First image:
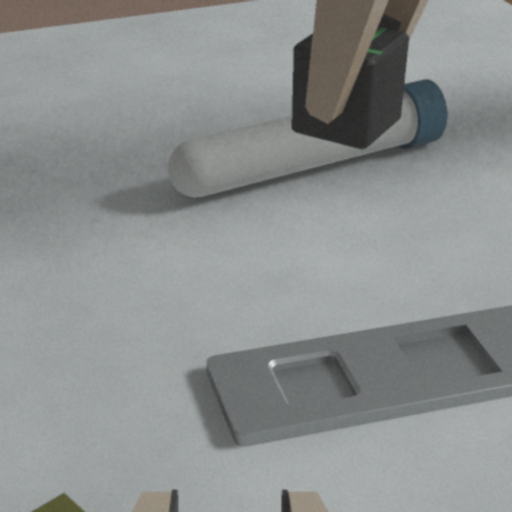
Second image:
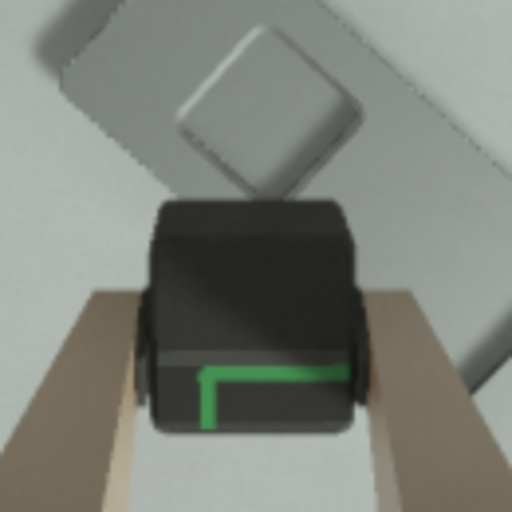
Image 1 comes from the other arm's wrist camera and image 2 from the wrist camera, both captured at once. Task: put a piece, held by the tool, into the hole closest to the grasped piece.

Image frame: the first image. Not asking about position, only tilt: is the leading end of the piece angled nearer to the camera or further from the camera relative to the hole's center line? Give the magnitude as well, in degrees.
further, 1°

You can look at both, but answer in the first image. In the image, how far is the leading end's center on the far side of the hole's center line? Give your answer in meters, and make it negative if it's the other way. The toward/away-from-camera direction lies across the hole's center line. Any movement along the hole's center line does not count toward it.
-0.0079

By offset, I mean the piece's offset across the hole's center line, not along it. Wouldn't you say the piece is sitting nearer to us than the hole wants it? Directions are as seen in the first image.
Yes

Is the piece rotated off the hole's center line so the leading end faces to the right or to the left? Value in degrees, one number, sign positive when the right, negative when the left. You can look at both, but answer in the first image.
1

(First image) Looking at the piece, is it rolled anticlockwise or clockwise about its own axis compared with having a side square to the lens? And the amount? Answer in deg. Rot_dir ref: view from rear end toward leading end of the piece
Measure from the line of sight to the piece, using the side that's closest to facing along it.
clockwise, 26°
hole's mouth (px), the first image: (313, 377)
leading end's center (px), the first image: (346, 125)
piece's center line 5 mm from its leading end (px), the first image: (347, 105)
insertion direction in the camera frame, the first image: [0.01, 0.74, 0.67]
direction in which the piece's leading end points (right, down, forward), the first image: [0.02, 0.73, 0.68]
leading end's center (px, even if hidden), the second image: (250, 287)
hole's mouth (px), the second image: (269, 119)
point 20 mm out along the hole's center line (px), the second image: (275, 138)
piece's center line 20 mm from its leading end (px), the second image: (252, 336)
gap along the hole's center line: 0.0837 m
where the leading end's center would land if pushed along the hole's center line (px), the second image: (236, 161)
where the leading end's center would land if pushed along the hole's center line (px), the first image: (325, 394)
